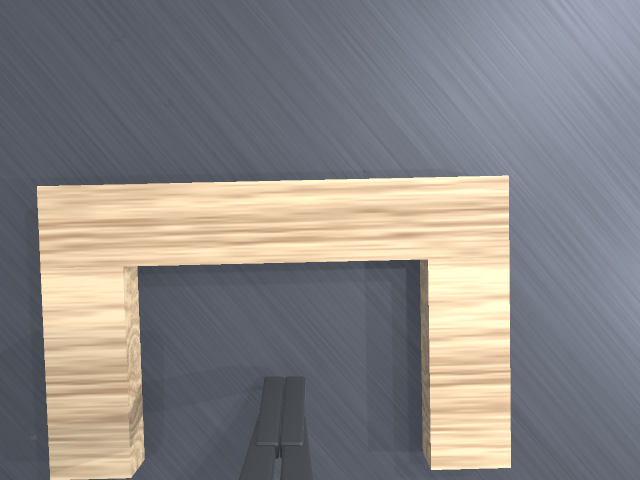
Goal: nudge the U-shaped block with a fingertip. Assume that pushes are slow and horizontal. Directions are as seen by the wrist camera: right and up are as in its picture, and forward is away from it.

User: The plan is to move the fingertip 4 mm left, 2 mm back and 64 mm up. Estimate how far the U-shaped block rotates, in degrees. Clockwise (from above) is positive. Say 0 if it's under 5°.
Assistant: 0

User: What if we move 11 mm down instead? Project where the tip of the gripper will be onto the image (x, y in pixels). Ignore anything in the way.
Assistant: (285, 416)

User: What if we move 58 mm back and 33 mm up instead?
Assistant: (260, 312)

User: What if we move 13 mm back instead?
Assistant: (281, 397)

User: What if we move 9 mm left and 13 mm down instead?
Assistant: (256, 422)
